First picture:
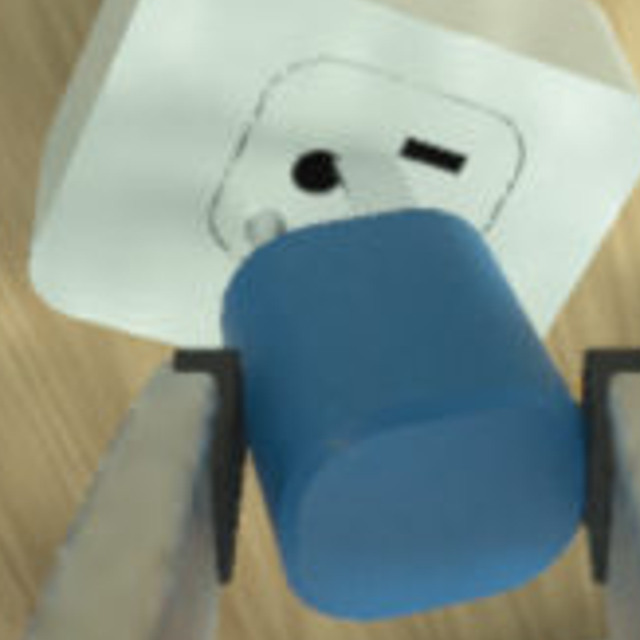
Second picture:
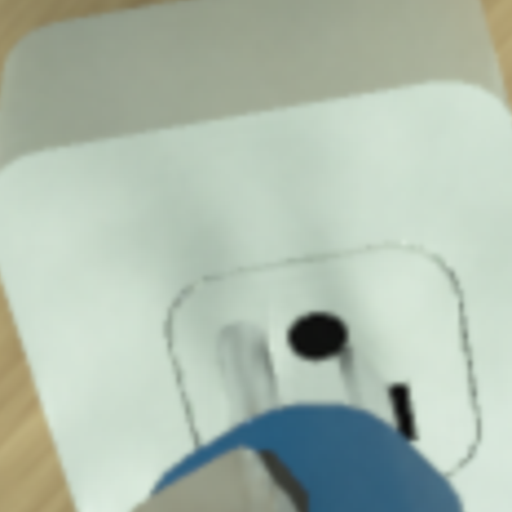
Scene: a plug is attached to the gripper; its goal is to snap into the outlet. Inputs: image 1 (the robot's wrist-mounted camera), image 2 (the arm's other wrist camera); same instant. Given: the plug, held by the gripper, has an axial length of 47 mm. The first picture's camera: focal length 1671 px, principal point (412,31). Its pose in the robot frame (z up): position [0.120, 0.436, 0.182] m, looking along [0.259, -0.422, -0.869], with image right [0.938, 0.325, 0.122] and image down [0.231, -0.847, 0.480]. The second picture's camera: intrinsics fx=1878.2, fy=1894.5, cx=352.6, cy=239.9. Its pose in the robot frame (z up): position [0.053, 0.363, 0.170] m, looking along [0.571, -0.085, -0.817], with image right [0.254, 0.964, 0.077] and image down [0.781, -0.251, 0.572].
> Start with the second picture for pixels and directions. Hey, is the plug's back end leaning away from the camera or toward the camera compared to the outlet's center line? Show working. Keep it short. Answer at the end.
If it were straight, the plug would be seen about 39° from end-on
It's seen about 46° from end-on
Its back end leans 46 - 39 = 7° away from the camera, so its tip points toward the camera
Final answer: Away
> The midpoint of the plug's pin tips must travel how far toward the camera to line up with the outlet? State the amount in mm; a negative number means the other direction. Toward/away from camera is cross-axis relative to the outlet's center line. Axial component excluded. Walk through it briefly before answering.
The second picture: tip at (276,368), outlet at (327,384)
The first picture: tip at (317,216), outlet at (367,187)
Let g be the gap along the axis, d the offset away from the second picture's camera, and s the offset to the right in the second picture
s ≈ -4.8 mm
In the second picture it looks -2.0 mm out along the axis: 0.64 g + 0.77 d + 0.02 s = -2.0
In the first picture it looks -5.9 mm across the axis (right is positive): 0.78 d + 0.62 s = -5.9
Solving: g = 1.5 mm, d = -3.7 mm
Final answer: -3.7
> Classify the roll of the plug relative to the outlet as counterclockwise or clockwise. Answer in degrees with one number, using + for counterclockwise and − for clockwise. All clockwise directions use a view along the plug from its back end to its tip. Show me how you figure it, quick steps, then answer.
Across its tip, its midline runs from (215,404) to (337,331)
Matched to the outlet, that would run from (203,385) to (349,352)
So it's rolled about 25° counterclockwise
Final answer: +25
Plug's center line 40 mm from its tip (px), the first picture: (420,460)
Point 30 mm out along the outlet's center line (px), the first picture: (398,366)
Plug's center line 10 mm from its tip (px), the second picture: (292,447)
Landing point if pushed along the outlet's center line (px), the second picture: (275,358)
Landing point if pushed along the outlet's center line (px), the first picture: (316,208)
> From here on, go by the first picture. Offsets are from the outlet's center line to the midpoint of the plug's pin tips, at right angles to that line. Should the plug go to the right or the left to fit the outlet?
It should go to the right.
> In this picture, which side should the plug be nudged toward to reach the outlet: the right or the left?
It should be nudged toward the right.
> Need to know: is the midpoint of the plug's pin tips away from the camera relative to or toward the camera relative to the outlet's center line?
Away
